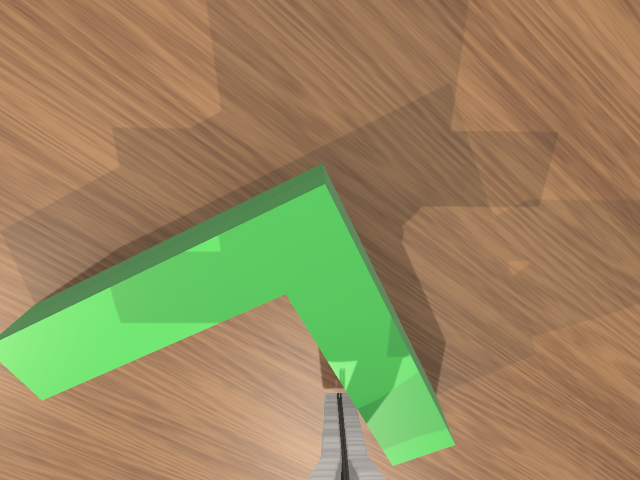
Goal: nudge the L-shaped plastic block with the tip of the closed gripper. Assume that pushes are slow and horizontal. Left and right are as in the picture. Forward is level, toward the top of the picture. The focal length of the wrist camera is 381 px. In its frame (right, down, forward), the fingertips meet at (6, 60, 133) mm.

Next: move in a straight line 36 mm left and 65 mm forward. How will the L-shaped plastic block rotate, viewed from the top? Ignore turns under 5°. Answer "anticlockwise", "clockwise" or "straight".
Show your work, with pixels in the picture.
The push goes from (338, 411) to (214, 244).
In the picture, it goes mostly up.
The center of mass is at (266, 316). Projected to the push's height, it's at (267, 312).
The push's line passes through the center of mass.
Pushing up, through the center of mass, slides it with almost no turn.
Answer: straight

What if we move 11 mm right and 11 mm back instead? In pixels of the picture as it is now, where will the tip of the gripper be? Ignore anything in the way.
(368, 432)

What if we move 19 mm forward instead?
(339, 370)
